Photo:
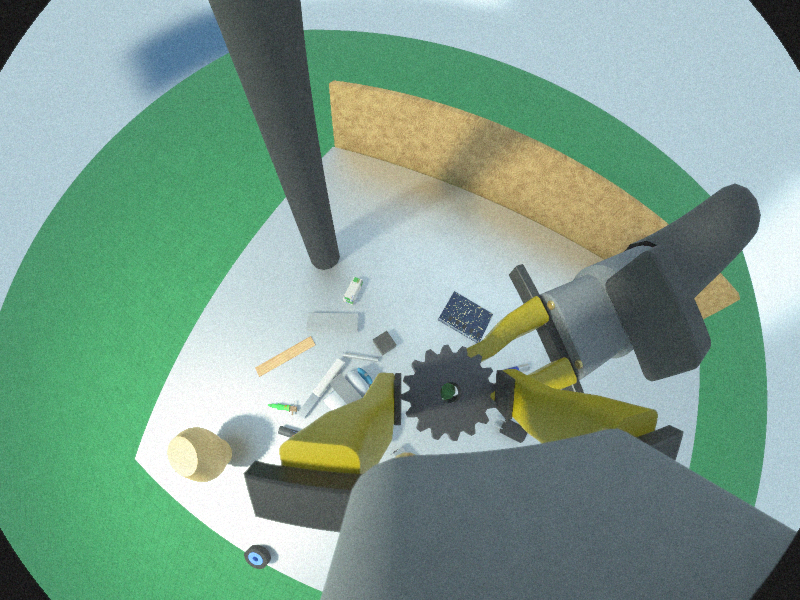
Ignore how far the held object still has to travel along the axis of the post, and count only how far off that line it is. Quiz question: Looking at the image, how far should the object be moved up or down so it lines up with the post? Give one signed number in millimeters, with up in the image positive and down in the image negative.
+1.5 mm
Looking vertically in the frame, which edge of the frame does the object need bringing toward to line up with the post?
The top edge
